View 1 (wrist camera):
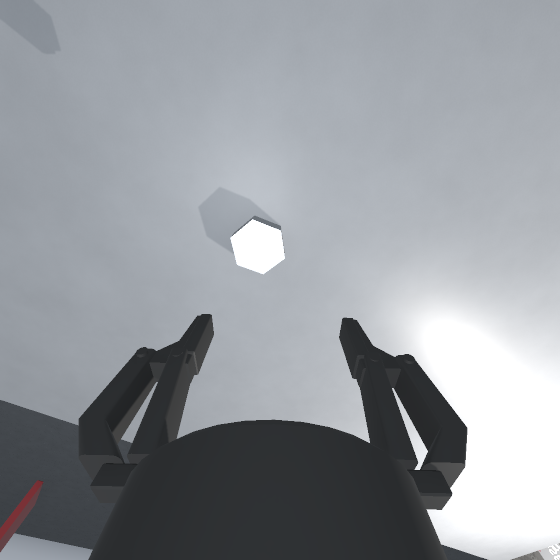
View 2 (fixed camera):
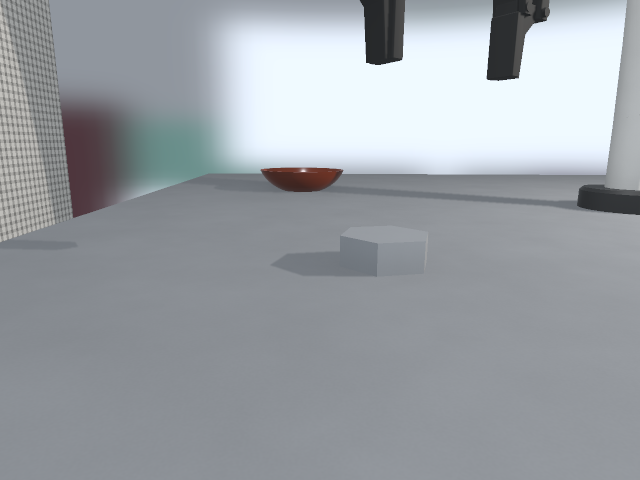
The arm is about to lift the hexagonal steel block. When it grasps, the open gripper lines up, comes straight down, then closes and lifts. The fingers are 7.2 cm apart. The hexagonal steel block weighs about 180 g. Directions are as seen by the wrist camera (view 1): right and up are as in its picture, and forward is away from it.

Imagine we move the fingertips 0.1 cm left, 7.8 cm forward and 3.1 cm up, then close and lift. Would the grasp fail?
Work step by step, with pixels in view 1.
Open fingertips: [237, 273] and [317, 276]
Their height above the table: 0.9 cm
Way in: clear.
The fingers overlap it by 0.6 cm from their tips.
They only catch its edge, so the first finger pushes it aside.
Answer: Yes

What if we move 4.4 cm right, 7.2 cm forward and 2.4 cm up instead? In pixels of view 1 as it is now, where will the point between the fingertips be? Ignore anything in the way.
[328, 282]

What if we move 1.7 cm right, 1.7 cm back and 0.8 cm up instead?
[310, 316]
